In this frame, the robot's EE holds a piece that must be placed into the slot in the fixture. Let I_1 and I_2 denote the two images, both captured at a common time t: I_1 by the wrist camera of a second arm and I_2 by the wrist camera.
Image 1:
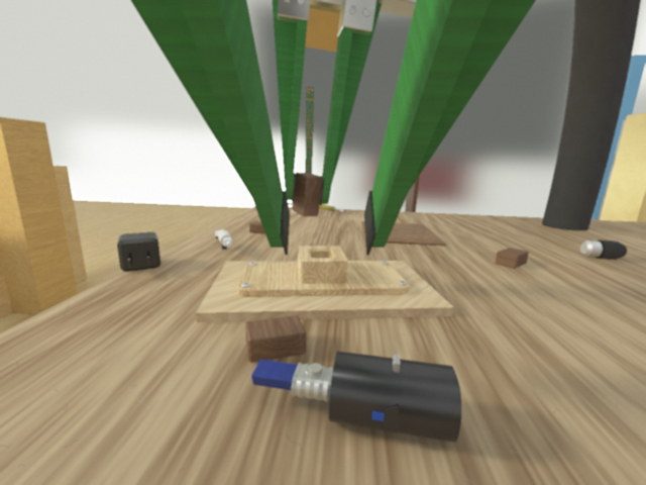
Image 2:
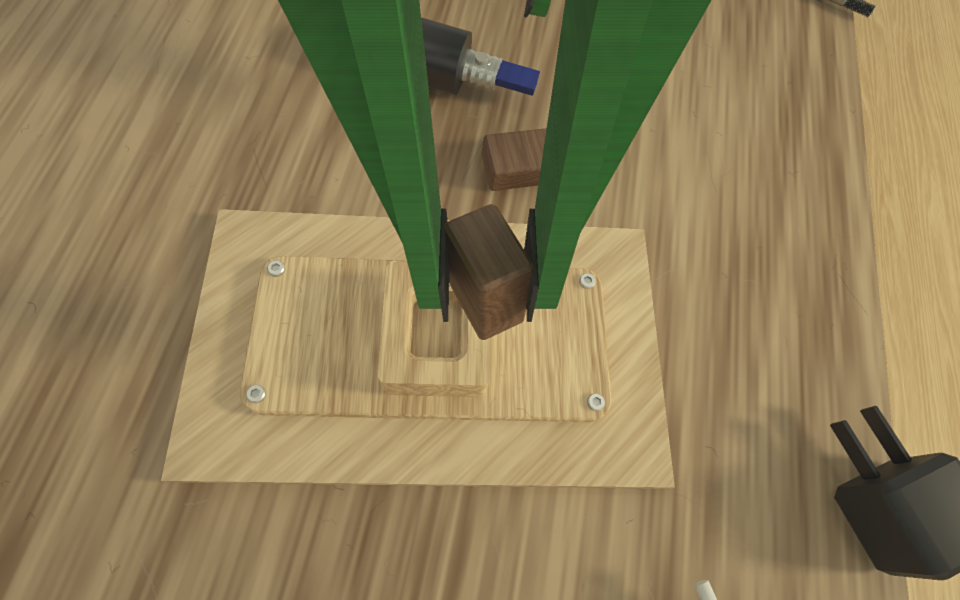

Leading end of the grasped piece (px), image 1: (304, 213)
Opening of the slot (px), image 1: (321, 253)
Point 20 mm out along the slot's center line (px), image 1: (322, 225)
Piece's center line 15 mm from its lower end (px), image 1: (306, 192)
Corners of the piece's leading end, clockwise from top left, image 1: (292, 210), (305, 210), (317, 216), (303, 217)
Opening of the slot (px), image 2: (436, 321)
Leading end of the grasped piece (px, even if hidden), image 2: (486, 302)
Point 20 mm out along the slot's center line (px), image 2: (437, 295)
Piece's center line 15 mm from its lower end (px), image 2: (487, 273)
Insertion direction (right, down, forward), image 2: [-0.08, 0.38, 0.92]
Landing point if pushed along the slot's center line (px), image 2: (478, 337)
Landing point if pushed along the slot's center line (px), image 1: (304, 251)
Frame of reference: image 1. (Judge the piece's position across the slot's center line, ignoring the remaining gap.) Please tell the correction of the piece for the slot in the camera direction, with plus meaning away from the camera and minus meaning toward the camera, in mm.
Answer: -3.6 mm
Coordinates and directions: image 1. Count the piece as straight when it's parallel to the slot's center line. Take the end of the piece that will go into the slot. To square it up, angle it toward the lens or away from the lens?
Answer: Toward the lens
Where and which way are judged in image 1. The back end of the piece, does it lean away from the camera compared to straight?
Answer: No
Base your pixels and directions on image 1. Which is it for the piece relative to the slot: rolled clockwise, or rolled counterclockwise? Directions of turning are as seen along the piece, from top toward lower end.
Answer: Counterclockwise
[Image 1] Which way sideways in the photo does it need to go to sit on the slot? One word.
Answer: right
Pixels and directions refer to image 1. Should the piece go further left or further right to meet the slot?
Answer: right
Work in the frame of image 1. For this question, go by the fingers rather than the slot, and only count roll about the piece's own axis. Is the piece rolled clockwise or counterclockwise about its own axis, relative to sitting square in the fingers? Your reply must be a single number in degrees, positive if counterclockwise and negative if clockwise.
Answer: 27
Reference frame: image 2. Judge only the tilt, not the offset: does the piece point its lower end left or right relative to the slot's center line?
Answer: Right
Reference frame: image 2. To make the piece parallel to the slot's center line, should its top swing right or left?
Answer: Right
